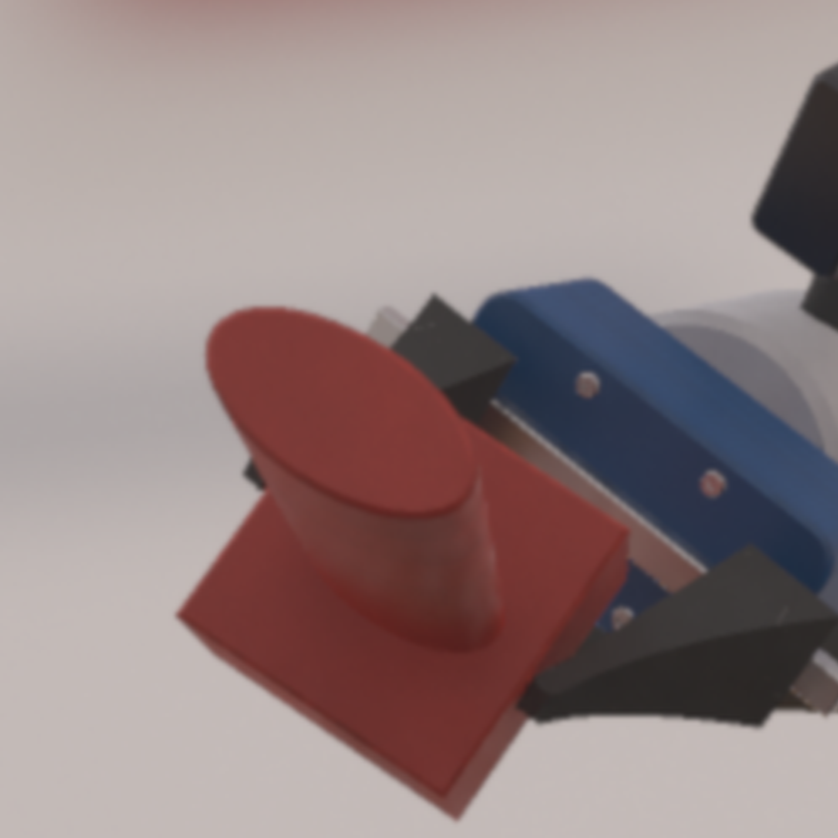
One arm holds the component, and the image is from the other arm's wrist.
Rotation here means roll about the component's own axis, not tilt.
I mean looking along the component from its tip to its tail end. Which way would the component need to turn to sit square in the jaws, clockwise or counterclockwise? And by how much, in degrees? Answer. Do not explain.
Clockwise, 7 degrees
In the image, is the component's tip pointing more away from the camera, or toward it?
Toward
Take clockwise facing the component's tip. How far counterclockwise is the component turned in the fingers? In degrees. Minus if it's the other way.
7
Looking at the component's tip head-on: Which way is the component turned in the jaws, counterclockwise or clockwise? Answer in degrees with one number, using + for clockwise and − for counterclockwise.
-7
